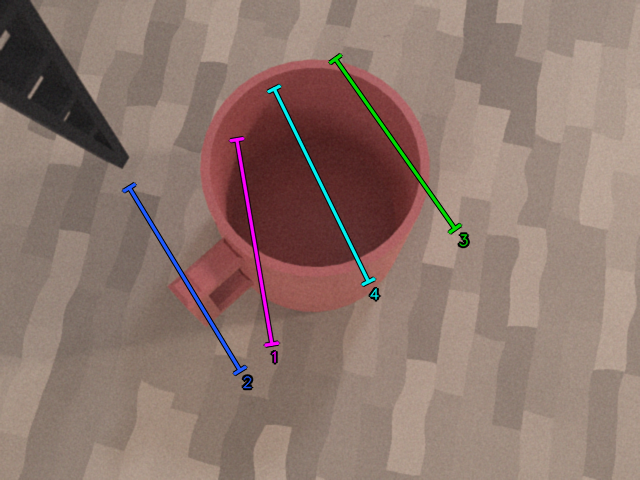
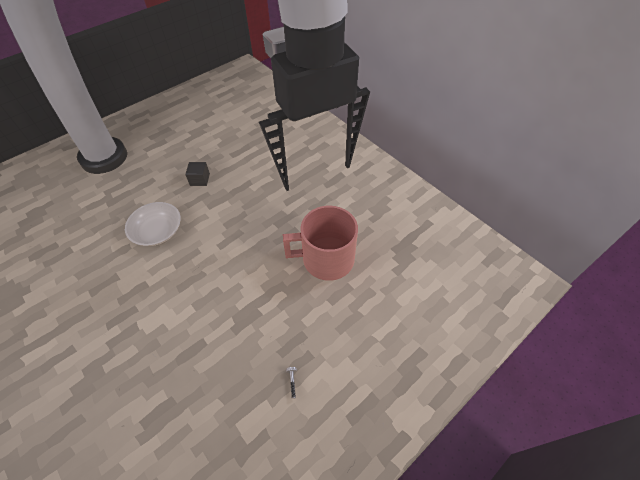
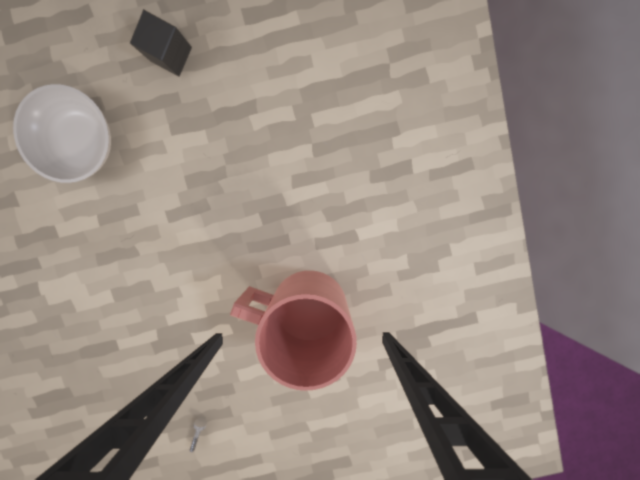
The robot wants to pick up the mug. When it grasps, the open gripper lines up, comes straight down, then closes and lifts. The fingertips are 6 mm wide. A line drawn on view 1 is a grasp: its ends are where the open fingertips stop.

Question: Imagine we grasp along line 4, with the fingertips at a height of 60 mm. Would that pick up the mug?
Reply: Yes
